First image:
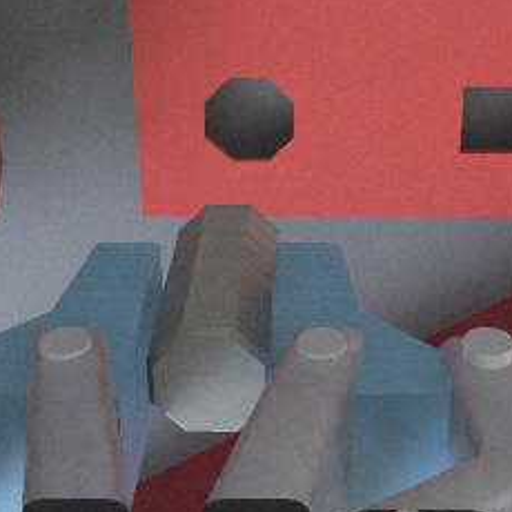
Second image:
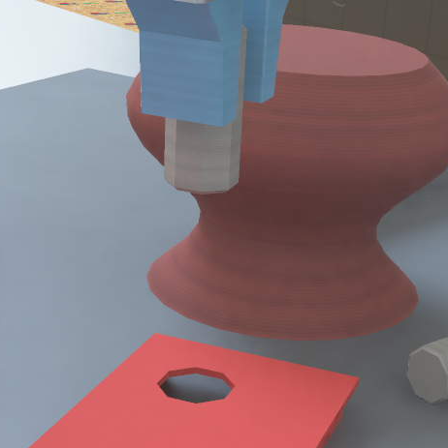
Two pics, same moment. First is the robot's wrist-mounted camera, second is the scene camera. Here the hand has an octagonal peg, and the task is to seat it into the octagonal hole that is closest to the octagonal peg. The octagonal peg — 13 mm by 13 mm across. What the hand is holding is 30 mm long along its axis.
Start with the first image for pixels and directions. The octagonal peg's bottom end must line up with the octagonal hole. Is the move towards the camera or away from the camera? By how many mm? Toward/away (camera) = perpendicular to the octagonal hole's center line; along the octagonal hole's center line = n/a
0.9 mm towards

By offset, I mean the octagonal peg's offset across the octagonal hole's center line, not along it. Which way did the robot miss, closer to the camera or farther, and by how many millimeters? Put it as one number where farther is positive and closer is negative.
+0.9 mm

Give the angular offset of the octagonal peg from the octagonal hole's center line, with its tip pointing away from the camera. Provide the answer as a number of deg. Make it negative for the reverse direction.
0
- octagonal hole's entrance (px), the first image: [249, 120]
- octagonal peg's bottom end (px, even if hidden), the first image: [230, 246]
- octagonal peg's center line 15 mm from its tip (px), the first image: [221, 308]
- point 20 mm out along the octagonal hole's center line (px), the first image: [241, 168]
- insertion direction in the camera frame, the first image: [0.00, -0.37, 0.93]
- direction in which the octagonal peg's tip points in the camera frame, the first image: [0.00, -0.38, 0.92]
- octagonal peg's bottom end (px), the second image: [201, 184]
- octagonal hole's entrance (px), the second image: [196, 384]
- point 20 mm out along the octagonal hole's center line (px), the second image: [200, 296]
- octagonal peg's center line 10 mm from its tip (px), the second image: [203, 132]
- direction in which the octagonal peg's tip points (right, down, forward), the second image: [-0.08, 0.89, 0.45]
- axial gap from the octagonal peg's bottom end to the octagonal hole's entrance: 43.0 mm
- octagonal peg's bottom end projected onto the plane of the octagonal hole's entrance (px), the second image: [192, 383]
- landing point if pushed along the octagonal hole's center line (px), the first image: [249, 125]

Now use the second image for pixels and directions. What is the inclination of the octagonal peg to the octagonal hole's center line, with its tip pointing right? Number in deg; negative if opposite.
0

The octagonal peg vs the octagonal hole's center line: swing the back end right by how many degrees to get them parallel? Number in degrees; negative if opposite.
0
